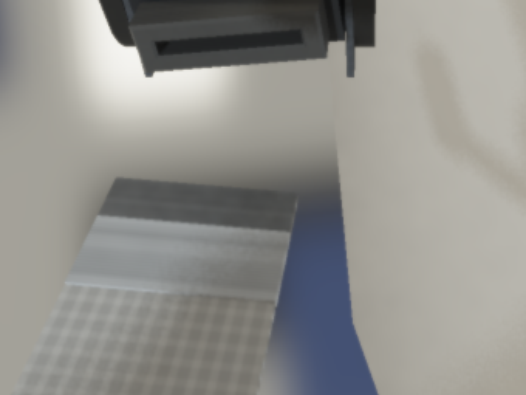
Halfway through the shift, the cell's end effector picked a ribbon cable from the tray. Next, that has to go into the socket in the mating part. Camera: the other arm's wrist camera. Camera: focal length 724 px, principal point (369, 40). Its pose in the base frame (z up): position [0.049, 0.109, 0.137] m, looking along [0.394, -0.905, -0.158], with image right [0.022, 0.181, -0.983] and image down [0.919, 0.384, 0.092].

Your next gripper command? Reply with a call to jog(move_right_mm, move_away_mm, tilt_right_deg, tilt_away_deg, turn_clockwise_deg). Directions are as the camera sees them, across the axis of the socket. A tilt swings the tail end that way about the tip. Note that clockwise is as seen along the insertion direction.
jog(-1.8, 1.2, 3, -2, -9)

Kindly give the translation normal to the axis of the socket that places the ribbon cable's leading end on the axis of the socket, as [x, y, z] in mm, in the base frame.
[0.5, -0.5, 2.0]

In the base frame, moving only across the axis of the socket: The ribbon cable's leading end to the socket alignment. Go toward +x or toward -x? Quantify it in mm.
+x, 0.5 mm

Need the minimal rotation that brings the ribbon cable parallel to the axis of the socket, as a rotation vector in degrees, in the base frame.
[-3, 1, 1]

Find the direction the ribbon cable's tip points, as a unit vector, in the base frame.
[-0.21, -0.94, -0.25]
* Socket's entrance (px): (228, 44)
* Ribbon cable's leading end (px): (207, 188)
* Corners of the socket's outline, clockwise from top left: (153, 43), (300, 31), (302, 45), (158, 57)
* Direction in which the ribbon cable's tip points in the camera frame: [0.07, -0.58, 0.81]
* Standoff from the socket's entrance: 21.2 mm
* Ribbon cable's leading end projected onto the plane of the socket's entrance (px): (247, 40)
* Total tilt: 4°
